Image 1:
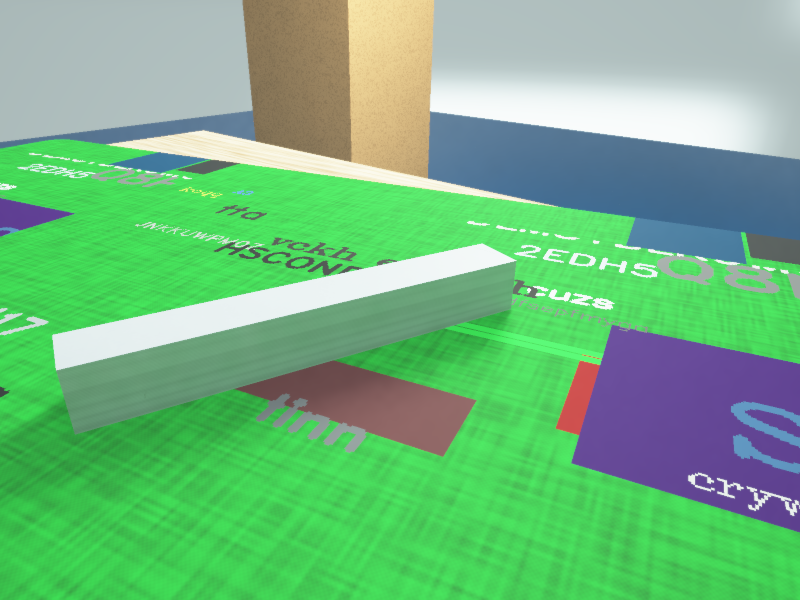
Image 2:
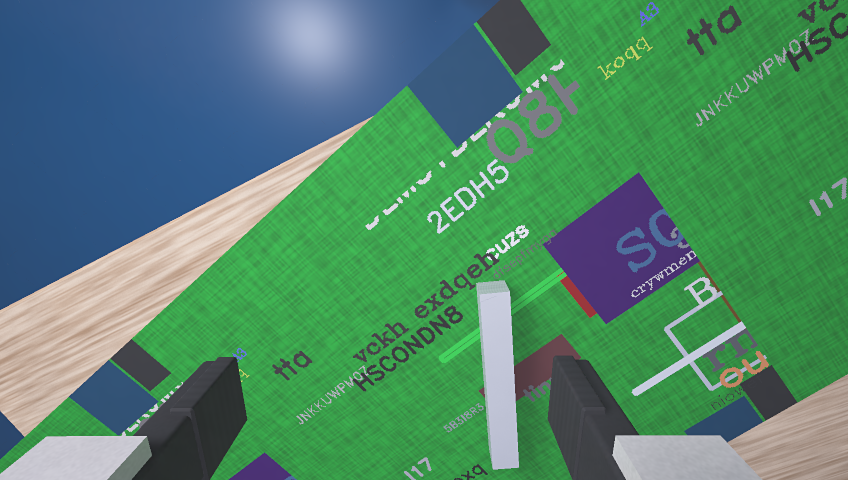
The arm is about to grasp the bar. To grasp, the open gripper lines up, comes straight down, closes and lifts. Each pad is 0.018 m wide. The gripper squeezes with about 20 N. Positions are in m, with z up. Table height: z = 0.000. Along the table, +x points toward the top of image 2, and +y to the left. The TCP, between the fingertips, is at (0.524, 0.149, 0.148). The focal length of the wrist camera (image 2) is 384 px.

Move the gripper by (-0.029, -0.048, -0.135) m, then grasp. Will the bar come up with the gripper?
Yes.

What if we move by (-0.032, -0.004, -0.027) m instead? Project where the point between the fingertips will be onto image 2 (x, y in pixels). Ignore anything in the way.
(413, 416)

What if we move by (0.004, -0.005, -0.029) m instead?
(416, 323)
